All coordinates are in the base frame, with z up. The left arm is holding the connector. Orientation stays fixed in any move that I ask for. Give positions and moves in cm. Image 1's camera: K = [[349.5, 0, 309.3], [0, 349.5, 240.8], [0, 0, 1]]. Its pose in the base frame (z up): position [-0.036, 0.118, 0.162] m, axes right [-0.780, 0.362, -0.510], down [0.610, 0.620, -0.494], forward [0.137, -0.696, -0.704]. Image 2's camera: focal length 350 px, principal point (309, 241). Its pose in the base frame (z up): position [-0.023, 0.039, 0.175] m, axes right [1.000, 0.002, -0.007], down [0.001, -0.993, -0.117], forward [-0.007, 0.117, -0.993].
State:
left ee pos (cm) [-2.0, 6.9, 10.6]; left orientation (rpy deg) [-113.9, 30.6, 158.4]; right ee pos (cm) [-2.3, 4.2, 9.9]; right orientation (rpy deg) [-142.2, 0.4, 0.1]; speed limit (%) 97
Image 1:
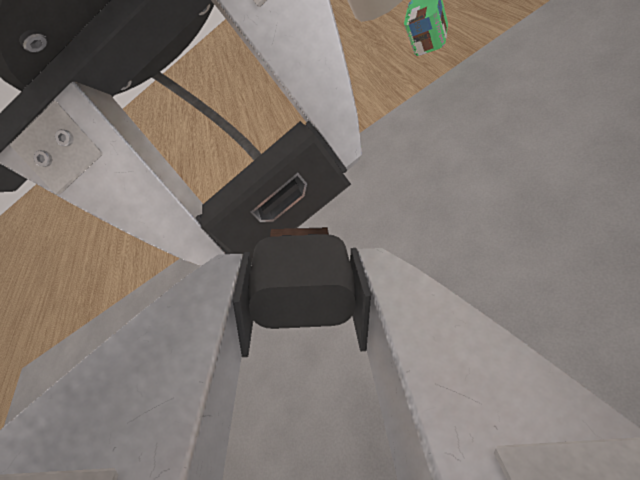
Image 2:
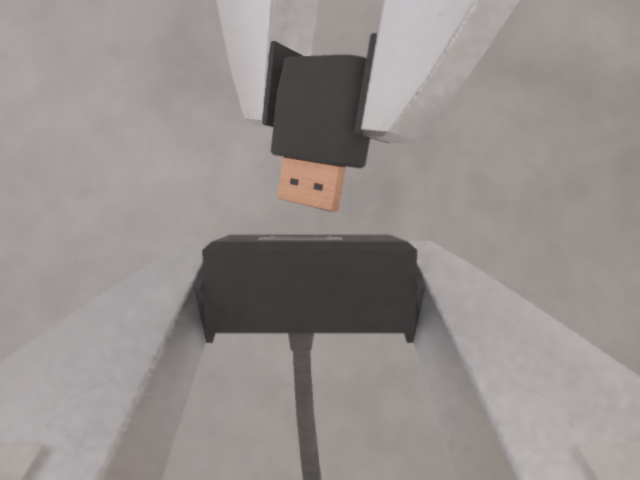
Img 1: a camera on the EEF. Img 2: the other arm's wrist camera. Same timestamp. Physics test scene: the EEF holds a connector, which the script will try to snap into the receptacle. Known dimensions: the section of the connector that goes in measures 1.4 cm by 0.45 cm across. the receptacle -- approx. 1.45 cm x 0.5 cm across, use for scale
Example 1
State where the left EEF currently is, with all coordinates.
[-2.0, 6.9, 10.6]
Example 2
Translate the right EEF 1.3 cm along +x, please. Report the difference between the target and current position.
[1.3, 0.0, 0.0]
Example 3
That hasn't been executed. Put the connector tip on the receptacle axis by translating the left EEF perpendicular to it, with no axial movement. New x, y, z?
[-2.2, 6.7, 11.3]
